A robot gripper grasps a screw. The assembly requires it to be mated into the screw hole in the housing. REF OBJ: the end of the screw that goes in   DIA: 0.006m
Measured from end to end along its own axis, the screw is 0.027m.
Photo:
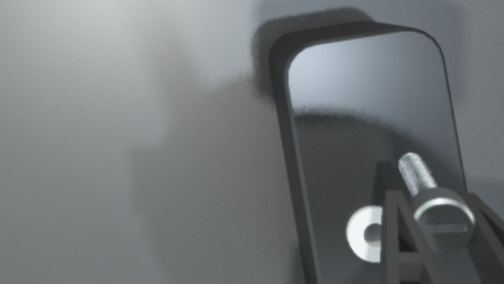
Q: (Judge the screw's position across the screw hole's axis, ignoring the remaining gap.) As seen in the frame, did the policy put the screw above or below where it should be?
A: Above

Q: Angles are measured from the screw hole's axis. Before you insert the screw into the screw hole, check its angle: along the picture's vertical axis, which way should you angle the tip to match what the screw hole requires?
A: Down

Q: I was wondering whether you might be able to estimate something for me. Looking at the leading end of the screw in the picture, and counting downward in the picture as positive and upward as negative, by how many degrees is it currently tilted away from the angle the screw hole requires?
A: -9°

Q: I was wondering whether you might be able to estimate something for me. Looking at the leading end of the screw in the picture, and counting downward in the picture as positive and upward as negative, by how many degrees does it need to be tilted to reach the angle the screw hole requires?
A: +9°

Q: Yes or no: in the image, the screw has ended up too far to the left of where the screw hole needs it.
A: No

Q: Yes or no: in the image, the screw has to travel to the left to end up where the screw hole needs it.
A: Yes

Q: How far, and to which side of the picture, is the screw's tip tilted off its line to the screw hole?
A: 6° to the right

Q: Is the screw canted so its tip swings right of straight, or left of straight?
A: Right
